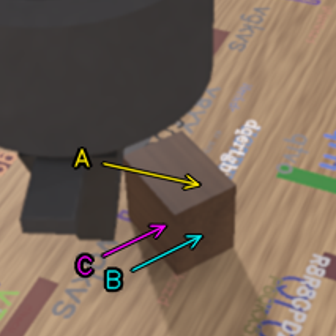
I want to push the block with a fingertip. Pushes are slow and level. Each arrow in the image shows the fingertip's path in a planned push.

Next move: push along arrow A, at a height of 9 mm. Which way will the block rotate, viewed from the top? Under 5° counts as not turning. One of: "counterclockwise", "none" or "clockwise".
clockwise
